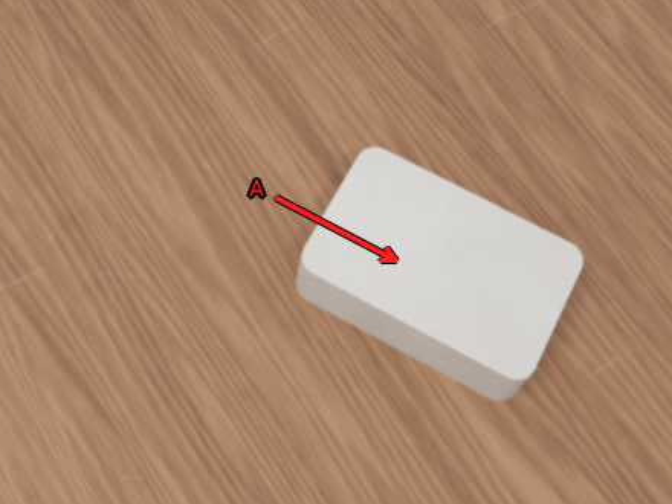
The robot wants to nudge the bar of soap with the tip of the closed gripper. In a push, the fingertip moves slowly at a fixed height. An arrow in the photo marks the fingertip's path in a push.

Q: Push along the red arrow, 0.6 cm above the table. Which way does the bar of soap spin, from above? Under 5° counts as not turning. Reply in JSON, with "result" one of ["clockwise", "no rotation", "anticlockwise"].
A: {"result": "no rotation"}
